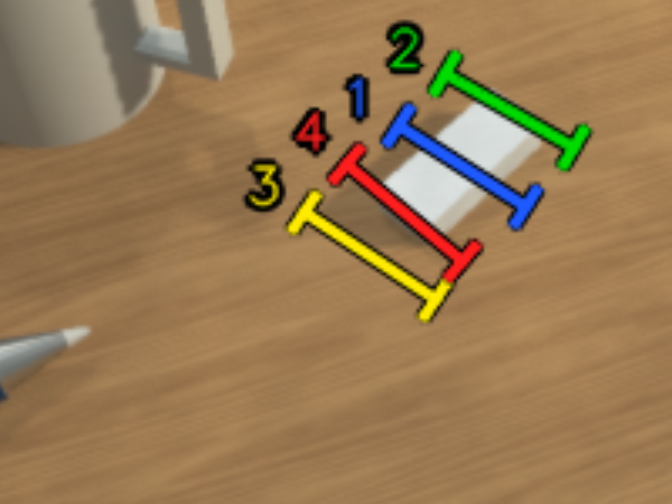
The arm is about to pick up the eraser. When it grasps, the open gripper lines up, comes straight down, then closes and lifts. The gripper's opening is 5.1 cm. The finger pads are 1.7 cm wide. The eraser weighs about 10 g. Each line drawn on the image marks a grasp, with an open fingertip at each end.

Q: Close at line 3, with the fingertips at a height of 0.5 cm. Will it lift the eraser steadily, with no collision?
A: No
